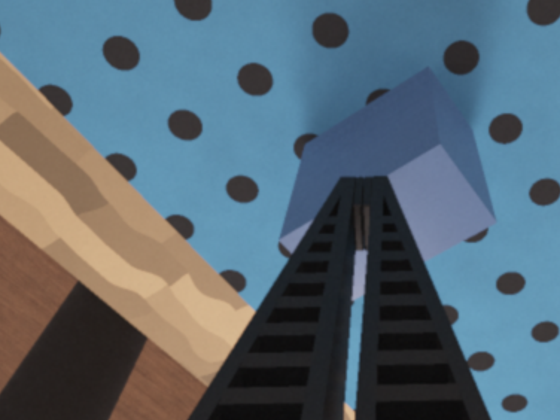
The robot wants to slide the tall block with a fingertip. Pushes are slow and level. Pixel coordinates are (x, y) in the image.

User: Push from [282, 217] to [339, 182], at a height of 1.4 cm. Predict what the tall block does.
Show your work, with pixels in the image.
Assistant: In the image, it goes mostly right.
The center of mass is at [388, 178]. Projected to the push's height, it's at [388, 152].
The push's line passes through the center of mass.
Pushing right, through the center of mass, slides it with almost no turn.
Answer: It slides along with almost no turn.
